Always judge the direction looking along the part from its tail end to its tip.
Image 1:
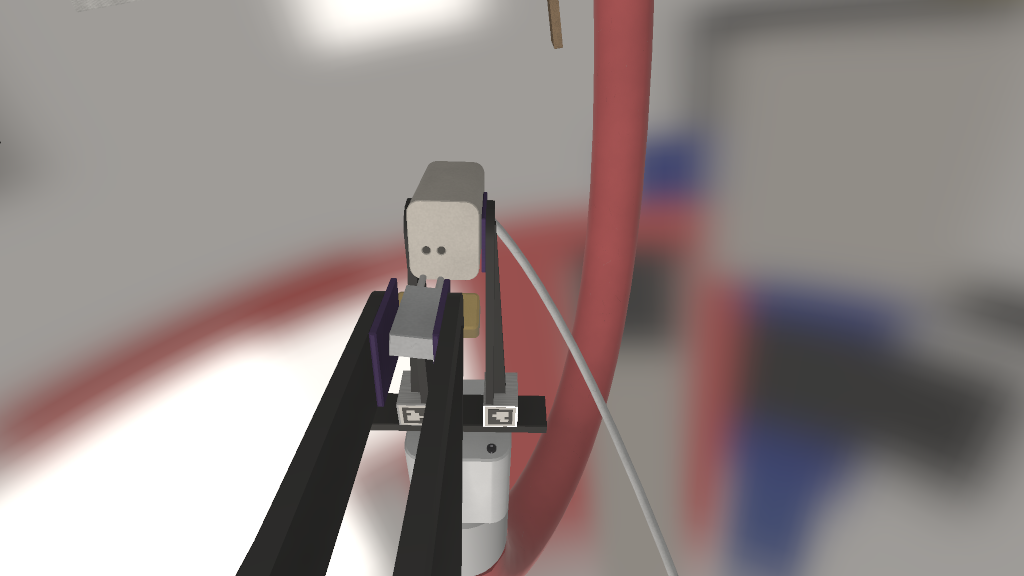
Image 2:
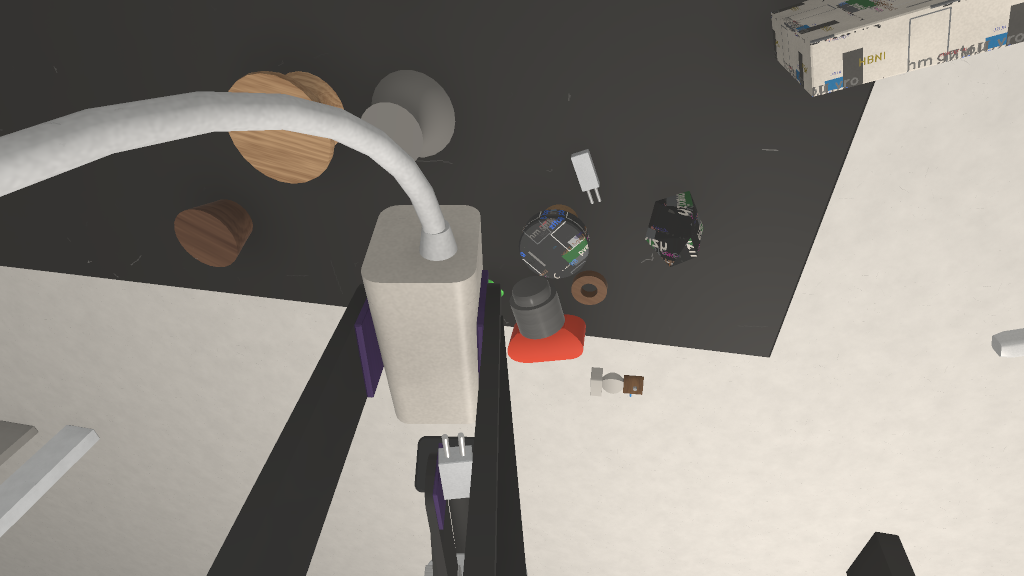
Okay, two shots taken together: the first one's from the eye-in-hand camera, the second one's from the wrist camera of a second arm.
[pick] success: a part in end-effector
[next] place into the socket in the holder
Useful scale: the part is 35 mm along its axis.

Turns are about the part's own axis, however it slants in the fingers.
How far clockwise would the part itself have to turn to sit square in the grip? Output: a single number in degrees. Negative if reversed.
-6
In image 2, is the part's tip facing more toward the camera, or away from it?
toward
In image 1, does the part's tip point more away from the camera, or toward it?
away
